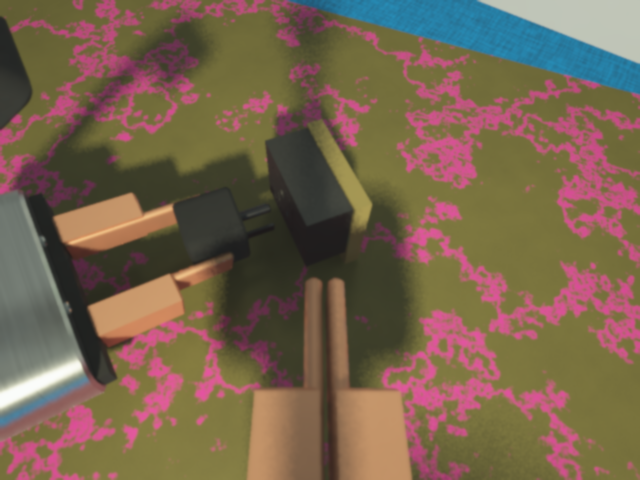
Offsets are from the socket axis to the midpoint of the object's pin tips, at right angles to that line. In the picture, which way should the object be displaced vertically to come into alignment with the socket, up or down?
Up
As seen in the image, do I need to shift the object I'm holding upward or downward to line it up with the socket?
upward
